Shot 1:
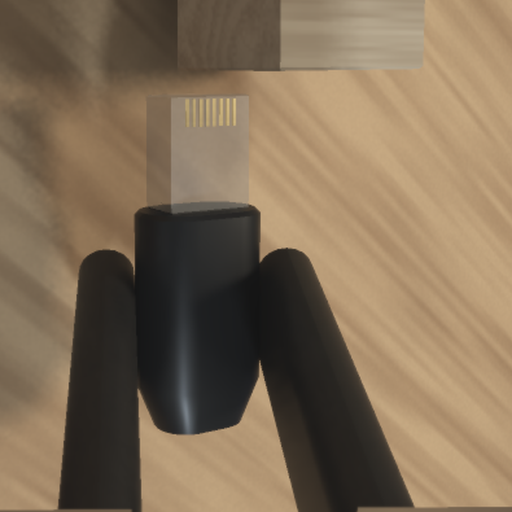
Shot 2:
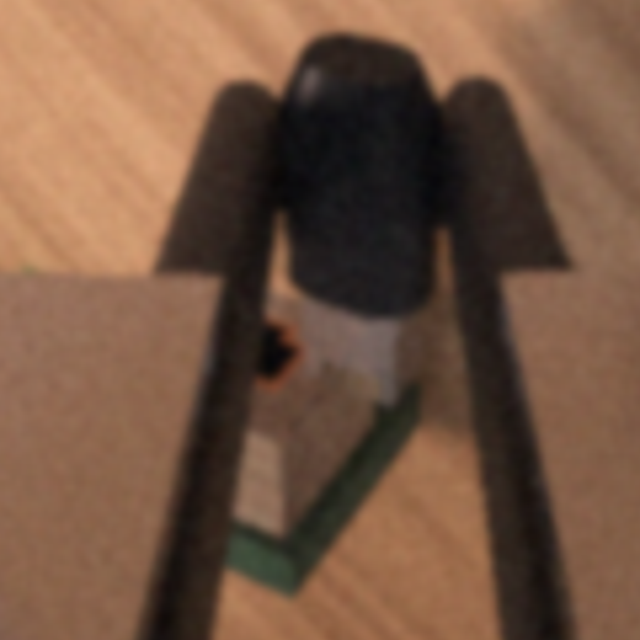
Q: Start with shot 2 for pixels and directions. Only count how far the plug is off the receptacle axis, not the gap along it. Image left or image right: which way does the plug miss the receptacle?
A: Image right
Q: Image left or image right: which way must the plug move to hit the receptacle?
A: Image left
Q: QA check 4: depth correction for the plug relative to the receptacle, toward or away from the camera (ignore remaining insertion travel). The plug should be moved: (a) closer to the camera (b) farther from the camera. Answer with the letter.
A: b
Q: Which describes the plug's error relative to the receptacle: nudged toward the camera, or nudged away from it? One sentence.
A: It's nudged toward the camera.
